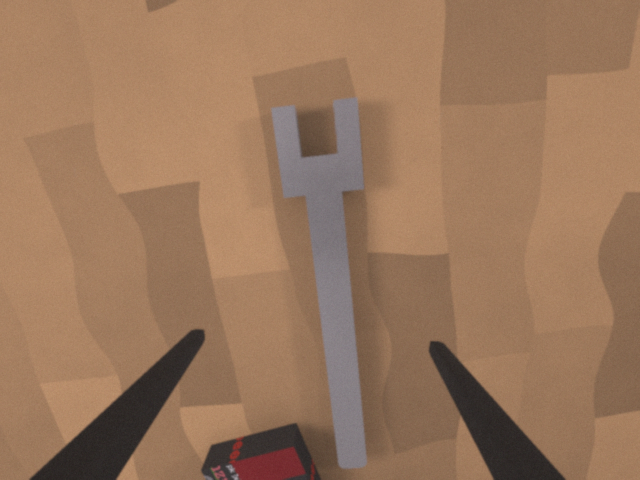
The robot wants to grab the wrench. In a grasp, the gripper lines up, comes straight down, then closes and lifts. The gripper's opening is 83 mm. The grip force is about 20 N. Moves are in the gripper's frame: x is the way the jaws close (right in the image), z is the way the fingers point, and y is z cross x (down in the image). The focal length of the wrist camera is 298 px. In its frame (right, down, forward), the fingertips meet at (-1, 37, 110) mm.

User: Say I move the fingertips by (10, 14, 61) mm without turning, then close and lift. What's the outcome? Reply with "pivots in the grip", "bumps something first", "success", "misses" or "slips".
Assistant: misses

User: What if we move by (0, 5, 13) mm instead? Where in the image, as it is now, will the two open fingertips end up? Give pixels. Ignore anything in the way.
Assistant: (217, 327) and (416, 337)
